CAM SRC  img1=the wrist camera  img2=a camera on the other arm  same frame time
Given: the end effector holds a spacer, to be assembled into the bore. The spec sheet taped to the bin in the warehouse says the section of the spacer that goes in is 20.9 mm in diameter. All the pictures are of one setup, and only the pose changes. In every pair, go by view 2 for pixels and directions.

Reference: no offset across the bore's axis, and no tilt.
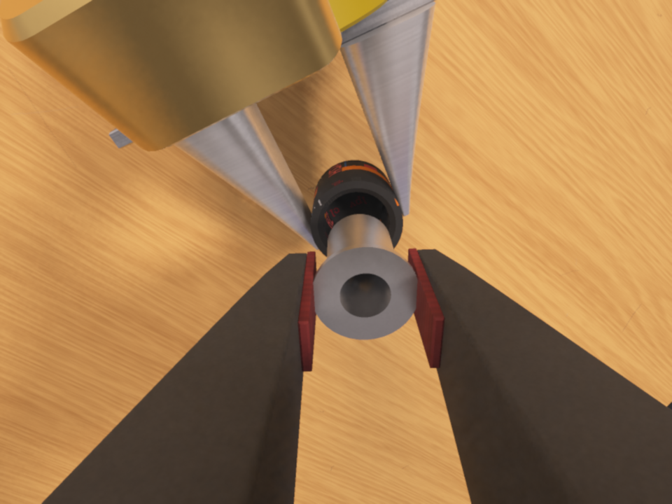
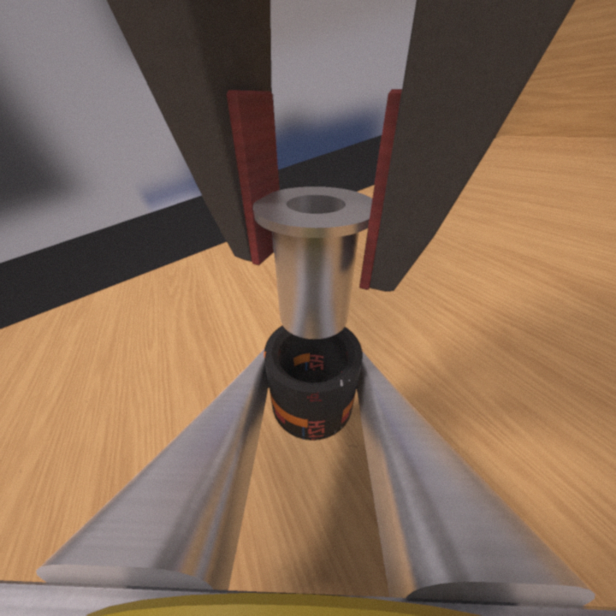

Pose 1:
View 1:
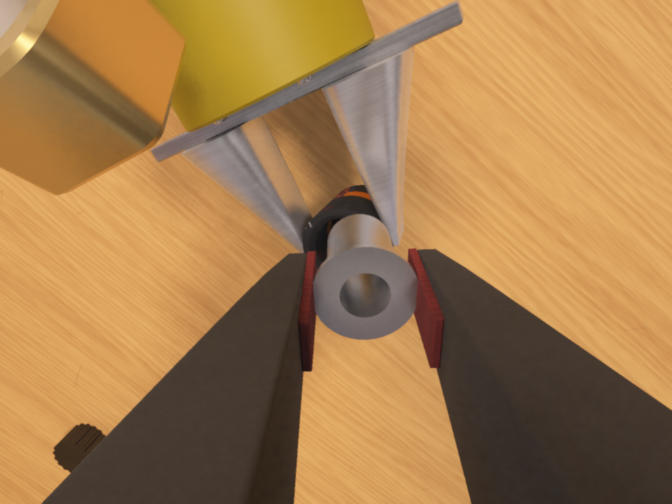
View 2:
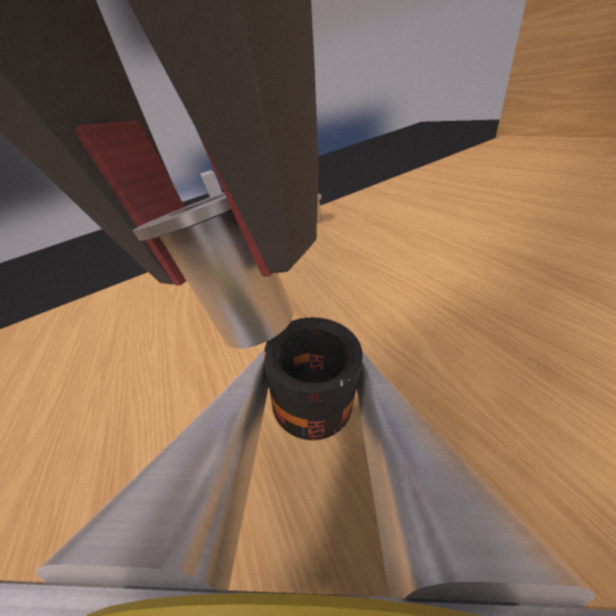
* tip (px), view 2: (258, 322)
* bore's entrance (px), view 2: (313, 349)
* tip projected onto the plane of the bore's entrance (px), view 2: (265, 364)

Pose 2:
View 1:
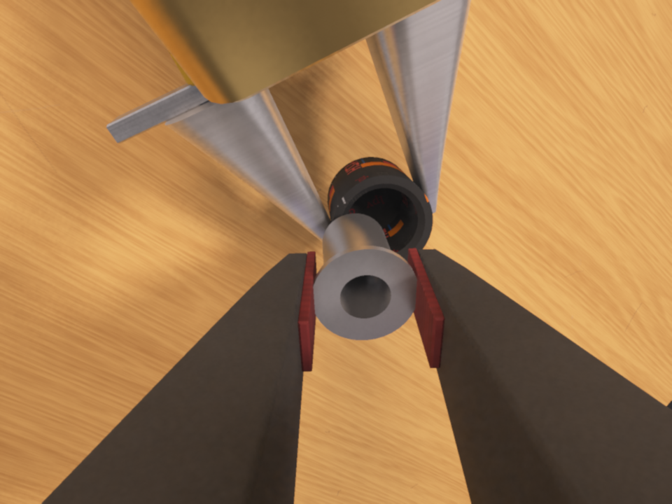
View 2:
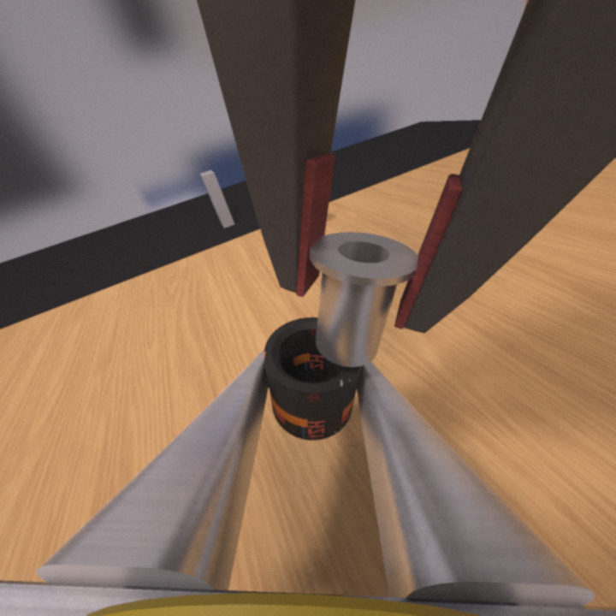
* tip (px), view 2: (346, 342)
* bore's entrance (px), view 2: (313, 349)
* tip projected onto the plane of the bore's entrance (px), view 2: (345, 349)

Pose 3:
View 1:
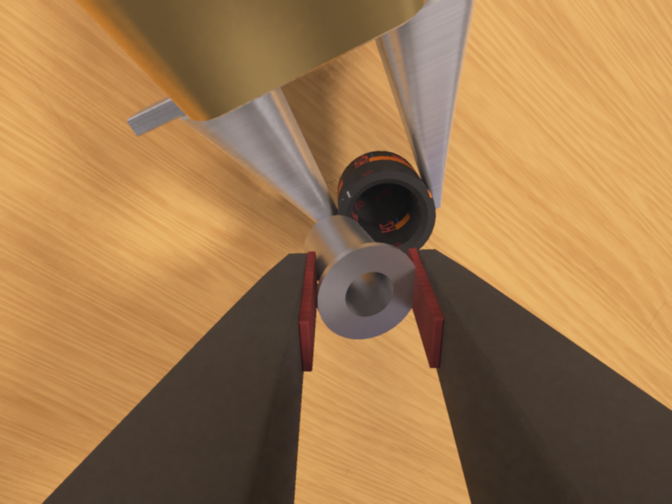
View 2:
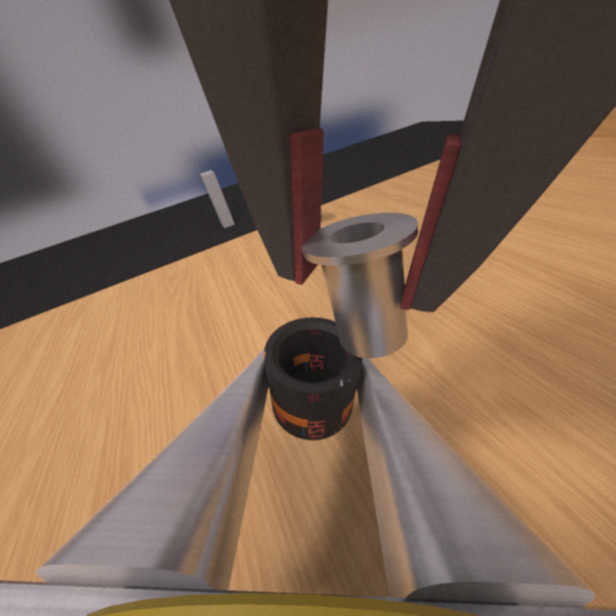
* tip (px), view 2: (372, 334)
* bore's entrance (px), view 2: (313, 349)
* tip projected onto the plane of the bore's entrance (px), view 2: (368, 355)

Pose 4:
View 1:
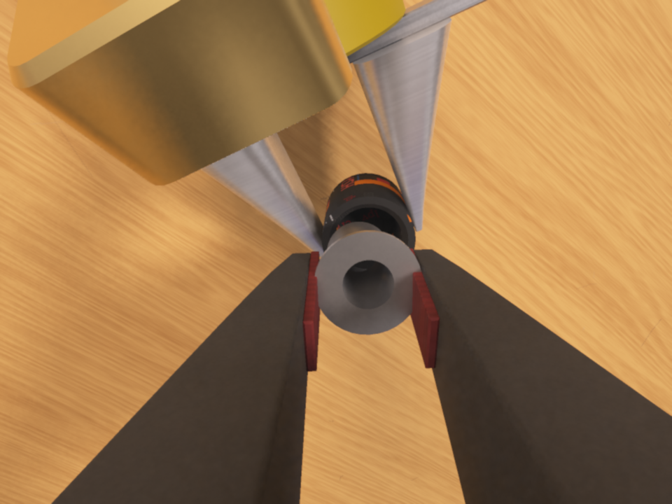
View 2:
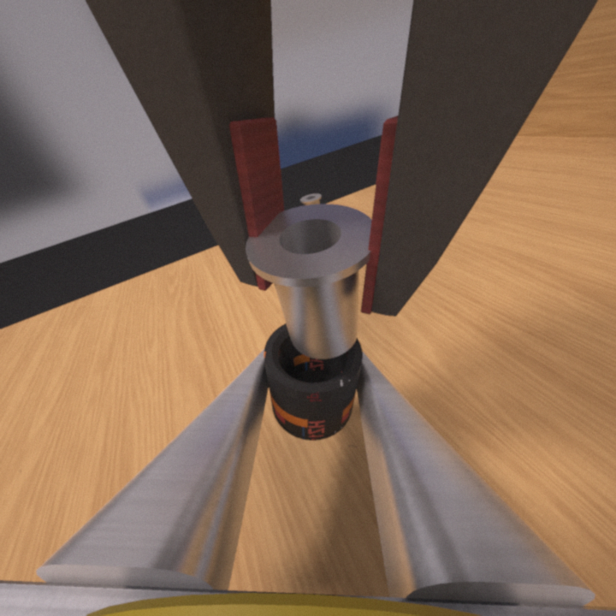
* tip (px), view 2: (323, 329)
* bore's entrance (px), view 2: (313, 349)
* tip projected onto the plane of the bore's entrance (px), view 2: (322, 355)
